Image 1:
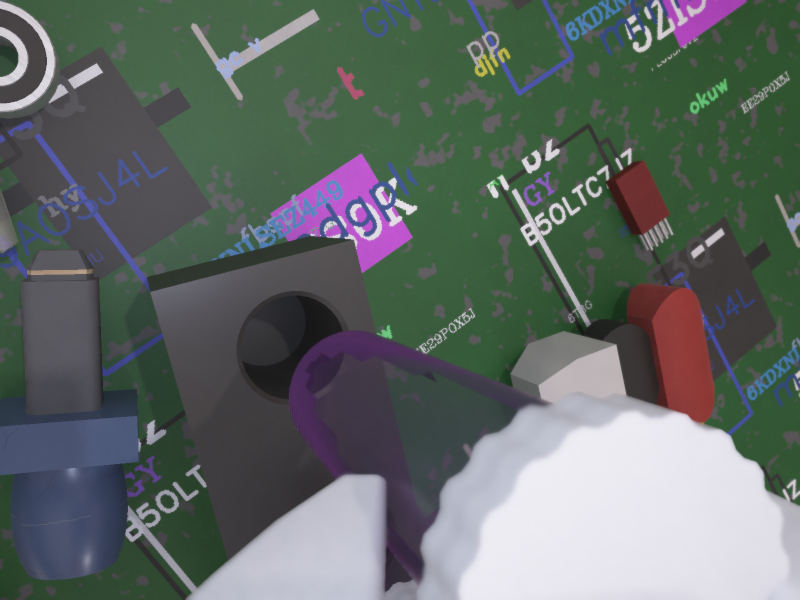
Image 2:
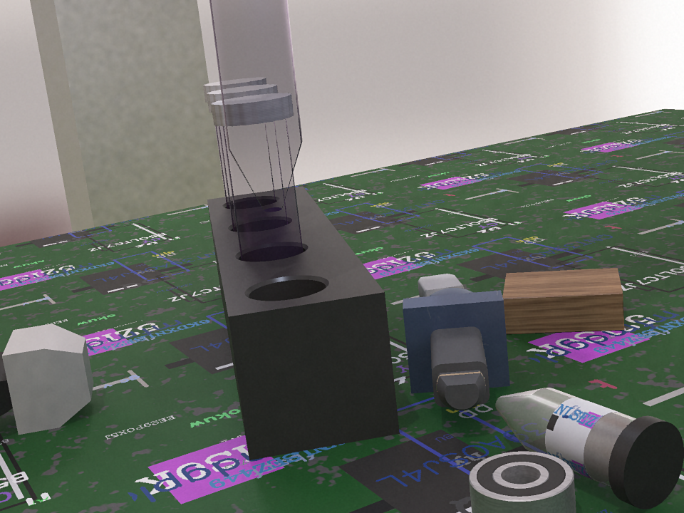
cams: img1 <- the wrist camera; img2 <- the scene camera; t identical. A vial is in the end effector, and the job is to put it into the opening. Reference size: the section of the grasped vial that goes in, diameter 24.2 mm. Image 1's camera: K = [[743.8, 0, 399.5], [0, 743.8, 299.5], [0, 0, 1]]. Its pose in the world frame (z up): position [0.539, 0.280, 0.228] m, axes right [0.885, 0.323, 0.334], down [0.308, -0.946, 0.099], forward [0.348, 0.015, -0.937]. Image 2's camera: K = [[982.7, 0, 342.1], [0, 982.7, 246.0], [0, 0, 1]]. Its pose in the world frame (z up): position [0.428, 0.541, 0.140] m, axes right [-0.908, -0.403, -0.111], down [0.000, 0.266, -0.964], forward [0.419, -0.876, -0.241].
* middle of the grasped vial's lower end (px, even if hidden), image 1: (327, 375)
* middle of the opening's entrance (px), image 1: (295, 348)
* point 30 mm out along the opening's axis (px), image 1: (324, 371)
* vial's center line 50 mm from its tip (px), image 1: (402, 431)
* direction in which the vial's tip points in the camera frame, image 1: [-0.32, -0.07, 0.95]
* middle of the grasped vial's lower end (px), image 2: (273, 209)
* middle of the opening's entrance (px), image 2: (286, 287)
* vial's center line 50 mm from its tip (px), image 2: (255, 56)
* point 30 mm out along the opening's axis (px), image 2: (275, 200)
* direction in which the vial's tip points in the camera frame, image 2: [0.09, 0.96, 0.27]
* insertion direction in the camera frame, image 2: [0.11, 0.96, 0.24]
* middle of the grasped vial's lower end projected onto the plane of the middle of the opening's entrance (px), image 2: (283, 286)
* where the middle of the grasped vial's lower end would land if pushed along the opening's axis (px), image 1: (301, 354)

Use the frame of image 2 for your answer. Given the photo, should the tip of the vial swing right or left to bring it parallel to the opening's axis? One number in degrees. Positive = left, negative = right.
-1

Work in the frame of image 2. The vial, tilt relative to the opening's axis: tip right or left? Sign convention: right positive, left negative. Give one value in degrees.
-1

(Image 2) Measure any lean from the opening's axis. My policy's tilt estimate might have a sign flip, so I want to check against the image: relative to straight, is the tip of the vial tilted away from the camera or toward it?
The tip is tilted away from the camera.

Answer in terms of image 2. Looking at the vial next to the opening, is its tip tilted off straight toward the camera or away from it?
Its tip is tilted off away from the camera.

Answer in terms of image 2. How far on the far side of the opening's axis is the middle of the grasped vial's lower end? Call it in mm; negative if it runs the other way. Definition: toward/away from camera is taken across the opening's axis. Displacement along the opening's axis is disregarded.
+1.8
